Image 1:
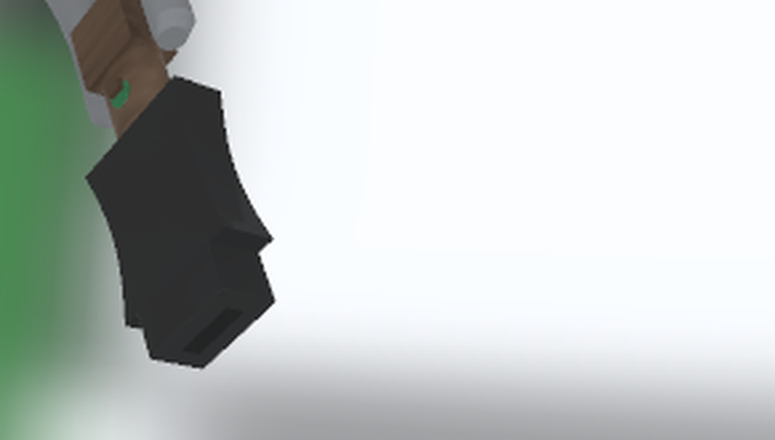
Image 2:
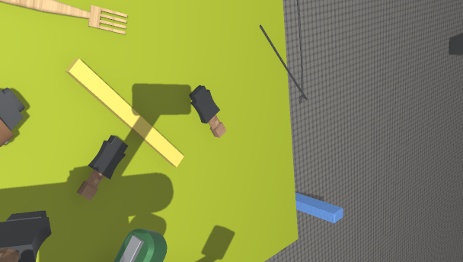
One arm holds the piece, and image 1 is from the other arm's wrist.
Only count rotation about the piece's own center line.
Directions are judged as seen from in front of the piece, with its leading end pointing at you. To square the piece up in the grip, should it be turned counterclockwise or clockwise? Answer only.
Counterclockwise

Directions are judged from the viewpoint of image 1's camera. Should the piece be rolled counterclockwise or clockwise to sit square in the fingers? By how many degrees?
6° counterclockwise

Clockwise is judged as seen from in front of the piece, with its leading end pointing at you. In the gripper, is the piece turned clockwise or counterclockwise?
Clockwise

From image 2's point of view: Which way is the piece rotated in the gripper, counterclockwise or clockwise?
Counterclockwise
